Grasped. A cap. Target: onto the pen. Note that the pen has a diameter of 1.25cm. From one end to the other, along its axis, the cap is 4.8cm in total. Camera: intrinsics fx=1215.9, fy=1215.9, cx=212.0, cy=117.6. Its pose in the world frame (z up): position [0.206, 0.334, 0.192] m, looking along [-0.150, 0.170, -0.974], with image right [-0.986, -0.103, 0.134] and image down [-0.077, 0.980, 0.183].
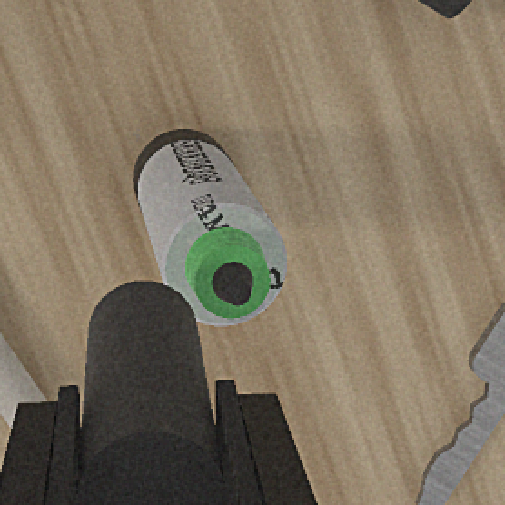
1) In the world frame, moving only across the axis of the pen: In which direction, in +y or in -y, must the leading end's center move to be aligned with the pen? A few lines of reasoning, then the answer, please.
Move right ≈ 14.5 mm, along [-0.91, -0.40, 0.00]
Move away from the camera ≈ 0.2 mm, along [-0.40, 0.91, 0.00]
y: 14.5 × -0.4 + 0.2 × 0.91 = -5.6 mm
Final answer: -y

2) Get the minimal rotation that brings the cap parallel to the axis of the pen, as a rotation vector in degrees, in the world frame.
[1, -3, 0]

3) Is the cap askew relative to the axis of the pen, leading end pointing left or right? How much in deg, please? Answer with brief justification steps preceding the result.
Leading end at (143, 331)
30 mm back along its center line: (147, 424)
If it were straight, that would be at (163, 423)
The difference has a component of 15.2 px left
At about 8.63 px/mm, that's 15.2 / 8.63 = 1.8 mm
Its tail end leans asin(1.8 / 30) = 3° that way, so its leading end points right
Final answer: 3° right

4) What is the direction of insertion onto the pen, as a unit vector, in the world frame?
[0.00, 0.00, -1.00]

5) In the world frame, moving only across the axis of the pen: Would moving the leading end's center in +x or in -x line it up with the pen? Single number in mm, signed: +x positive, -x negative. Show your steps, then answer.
Move right ≈ 14.5 mm, along [-0.91, -0.40, 0.00]
Move away from the camera ≈ 0.2 mm, along [-0.40, 0.91, 0.00]
x: 14.5 × -0.91 + 0.2 × -0.4 = -13.3 mm
Final answer: -13.3

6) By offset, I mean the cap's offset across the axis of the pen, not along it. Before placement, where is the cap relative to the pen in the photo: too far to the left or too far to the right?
It's too far to the left.

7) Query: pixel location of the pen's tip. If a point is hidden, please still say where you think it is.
(238, 293)

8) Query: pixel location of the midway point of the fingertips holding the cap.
(148, 431)

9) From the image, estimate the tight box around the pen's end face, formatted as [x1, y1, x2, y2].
[225, 280, 251, 305]

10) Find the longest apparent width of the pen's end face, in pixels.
26

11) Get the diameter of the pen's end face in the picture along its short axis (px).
24

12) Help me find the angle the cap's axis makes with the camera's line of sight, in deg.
21

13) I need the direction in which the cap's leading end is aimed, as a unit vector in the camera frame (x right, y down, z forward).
[-0.07, -0.19, 0.98]

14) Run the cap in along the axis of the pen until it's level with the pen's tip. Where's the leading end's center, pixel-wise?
(141, 326)
